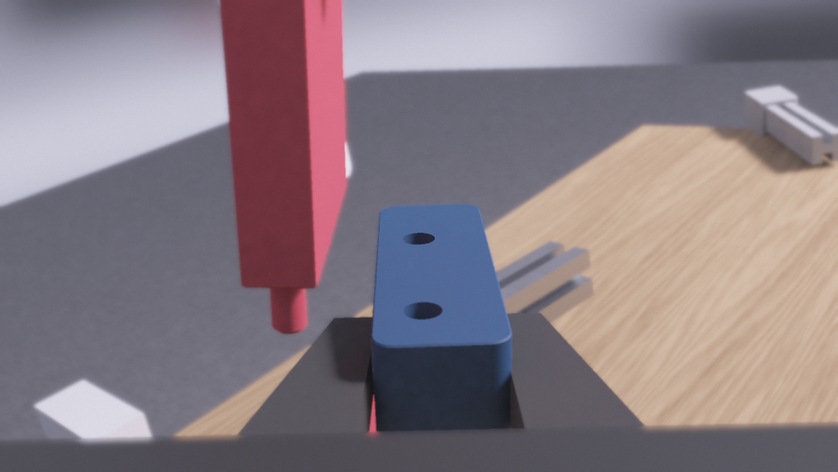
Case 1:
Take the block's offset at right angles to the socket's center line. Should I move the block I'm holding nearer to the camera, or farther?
I should move it farther.

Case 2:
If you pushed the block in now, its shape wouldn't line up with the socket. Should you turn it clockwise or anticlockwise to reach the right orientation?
Turn it anticlockwise.

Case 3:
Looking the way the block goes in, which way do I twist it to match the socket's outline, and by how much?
Counterclockwise, 2°

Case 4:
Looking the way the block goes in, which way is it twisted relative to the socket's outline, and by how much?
Clockwise, 2°

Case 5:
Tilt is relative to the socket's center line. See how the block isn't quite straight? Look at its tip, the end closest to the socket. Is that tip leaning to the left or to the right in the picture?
Left

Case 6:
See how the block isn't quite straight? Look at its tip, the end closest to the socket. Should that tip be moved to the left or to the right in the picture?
Right

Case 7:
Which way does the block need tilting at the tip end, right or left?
Right

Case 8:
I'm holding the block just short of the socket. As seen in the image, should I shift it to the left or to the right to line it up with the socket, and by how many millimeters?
To the right, 15.7 mm
